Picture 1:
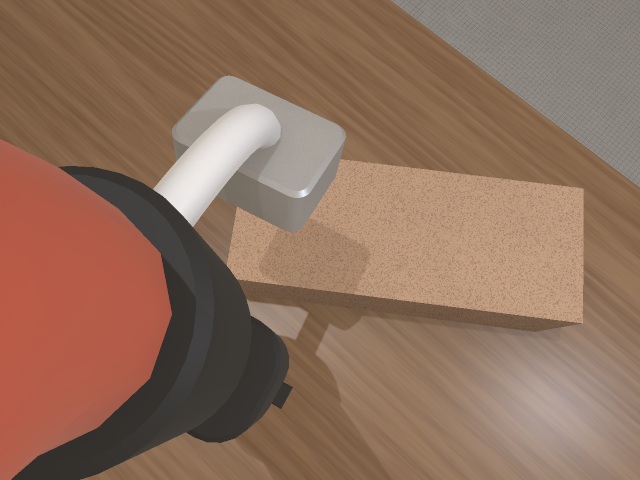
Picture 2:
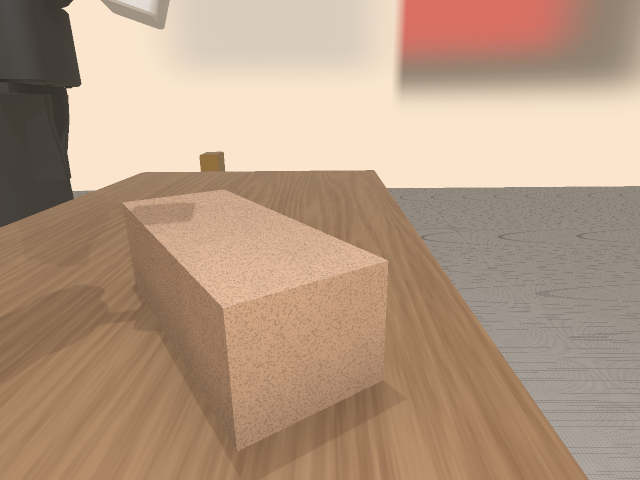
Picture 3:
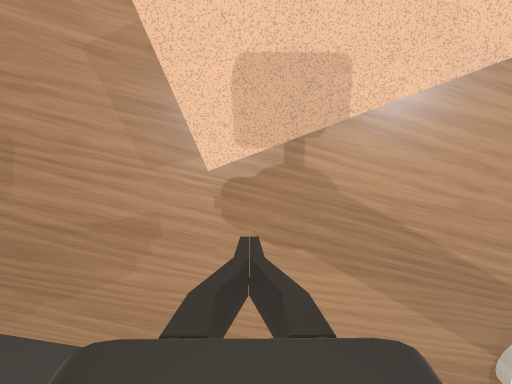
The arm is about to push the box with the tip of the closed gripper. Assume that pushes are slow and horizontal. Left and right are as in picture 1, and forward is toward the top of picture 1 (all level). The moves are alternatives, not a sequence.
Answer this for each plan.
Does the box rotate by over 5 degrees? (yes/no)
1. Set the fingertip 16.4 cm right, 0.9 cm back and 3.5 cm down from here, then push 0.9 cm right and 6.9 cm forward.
yes
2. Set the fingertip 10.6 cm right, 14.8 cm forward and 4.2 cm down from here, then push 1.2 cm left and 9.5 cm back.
yes
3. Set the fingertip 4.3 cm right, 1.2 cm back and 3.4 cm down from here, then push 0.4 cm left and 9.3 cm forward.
yes
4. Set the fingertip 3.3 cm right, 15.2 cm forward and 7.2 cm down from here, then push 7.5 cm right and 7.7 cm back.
yes
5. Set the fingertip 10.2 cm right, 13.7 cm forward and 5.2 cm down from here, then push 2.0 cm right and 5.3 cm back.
yes
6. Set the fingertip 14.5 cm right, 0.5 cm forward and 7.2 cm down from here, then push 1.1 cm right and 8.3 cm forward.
yes
